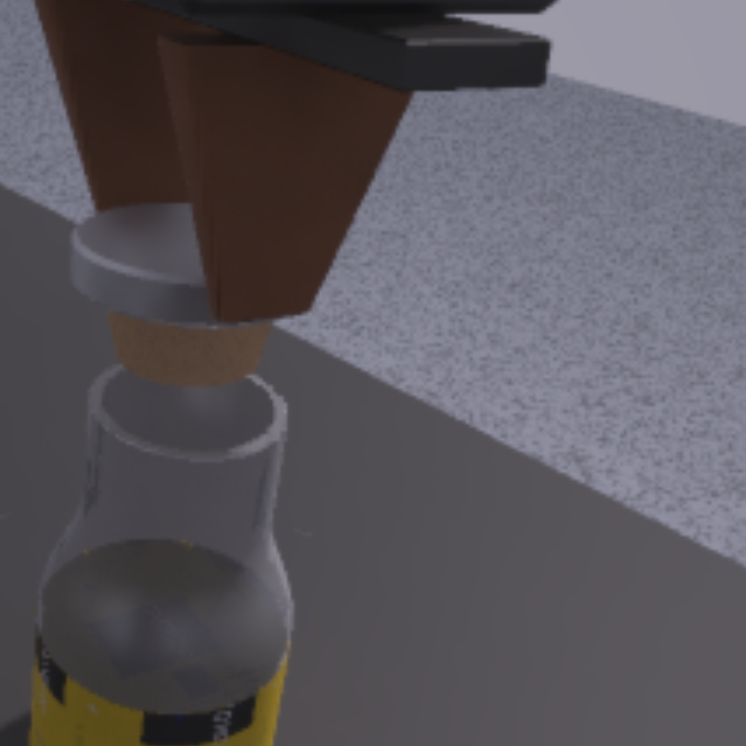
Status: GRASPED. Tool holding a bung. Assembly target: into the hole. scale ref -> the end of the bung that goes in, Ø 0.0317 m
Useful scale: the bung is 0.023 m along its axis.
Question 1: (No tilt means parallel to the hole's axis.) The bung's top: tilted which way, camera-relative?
Away from the camera.
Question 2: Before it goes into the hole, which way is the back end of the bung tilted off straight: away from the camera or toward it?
The back end is tilted 4° away from the camera.
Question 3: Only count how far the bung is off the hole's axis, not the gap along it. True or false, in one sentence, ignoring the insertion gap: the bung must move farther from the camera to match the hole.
False, it must not move farther from the camera.
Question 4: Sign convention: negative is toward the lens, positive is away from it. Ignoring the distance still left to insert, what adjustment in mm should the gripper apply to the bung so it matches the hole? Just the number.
-2.6
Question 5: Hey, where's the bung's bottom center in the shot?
(186, 356)
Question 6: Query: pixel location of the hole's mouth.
(188, 402)
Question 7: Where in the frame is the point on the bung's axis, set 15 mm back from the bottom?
(192, 280)
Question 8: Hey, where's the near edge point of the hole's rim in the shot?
(183, 449)
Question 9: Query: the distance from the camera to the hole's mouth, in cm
21.8 cm
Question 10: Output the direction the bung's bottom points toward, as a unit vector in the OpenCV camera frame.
[-0.05, 0.94, 0.34]
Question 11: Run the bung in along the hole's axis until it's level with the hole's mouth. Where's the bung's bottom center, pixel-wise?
(182, 394)
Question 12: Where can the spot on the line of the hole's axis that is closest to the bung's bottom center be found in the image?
(192, 363)
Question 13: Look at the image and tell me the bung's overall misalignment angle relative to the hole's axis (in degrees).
5
